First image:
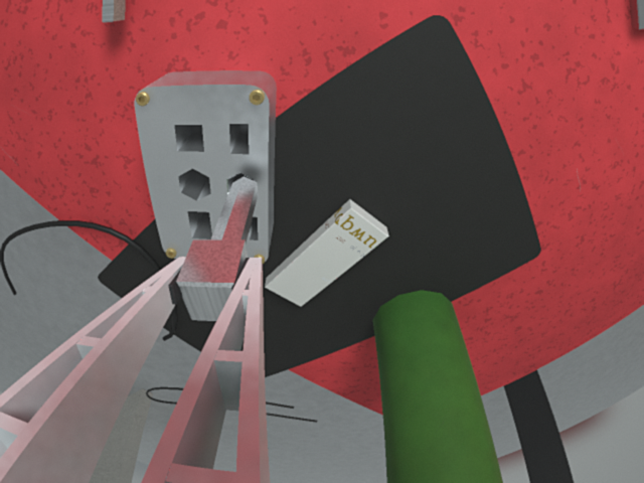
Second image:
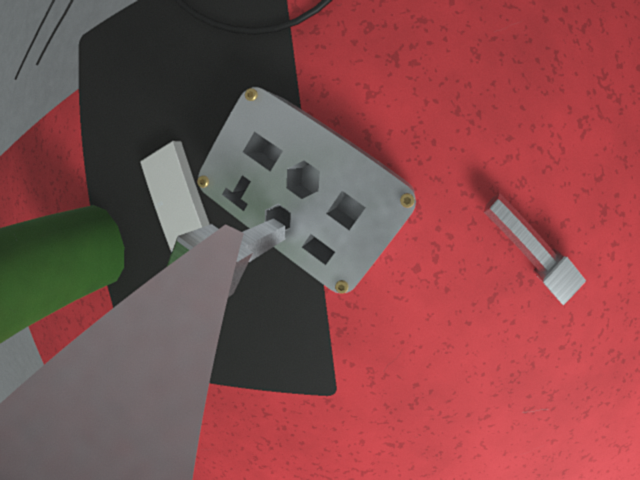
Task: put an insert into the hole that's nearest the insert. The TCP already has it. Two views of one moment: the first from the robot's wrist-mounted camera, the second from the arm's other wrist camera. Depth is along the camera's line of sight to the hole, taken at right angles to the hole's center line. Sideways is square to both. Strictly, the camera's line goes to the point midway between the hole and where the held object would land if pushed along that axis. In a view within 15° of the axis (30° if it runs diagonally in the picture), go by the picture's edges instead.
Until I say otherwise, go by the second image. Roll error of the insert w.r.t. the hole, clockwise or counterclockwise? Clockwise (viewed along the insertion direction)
counterclockwise
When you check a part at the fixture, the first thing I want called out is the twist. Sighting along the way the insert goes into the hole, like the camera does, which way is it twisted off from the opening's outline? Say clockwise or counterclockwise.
counterclockwise
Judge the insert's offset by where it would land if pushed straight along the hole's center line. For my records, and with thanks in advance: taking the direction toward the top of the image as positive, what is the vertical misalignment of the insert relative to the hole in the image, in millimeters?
-5.1 mm
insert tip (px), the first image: (245, 188)
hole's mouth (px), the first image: (241, 187)
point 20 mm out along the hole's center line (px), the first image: (233, 209)
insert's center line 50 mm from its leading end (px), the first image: (223, 258)
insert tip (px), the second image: (274, 232)
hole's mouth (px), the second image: (277, 219)
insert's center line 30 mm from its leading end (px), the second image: (247, 246)
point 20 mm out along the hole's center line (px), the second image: (261, 226)
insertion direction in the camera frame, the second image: [0.27, -0.22, 0.94]
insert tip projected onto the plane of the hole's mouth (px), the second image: (279, 229)
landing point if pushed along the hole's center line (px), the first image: (248, 181)
